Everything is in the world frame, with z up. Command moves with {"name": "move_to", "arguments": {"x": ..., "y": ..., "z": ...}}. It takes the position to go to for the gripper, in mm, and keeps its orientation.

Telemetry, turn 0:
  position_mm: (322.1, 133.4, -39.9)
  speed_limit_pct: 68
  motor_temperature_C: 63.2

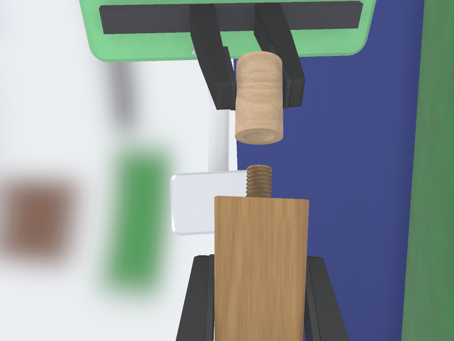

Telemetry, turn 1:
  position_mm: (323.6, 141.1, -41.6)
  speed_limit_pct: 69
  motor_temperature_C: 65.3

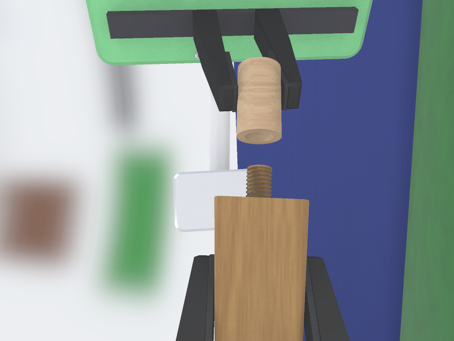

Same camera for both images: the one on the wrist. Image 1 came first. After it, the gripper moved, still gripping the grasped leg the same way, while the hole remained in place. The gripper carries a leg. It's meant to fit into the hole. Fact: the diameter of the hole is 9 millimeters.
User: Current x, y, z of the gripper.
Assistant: (323.6, 141.1, -41.6)
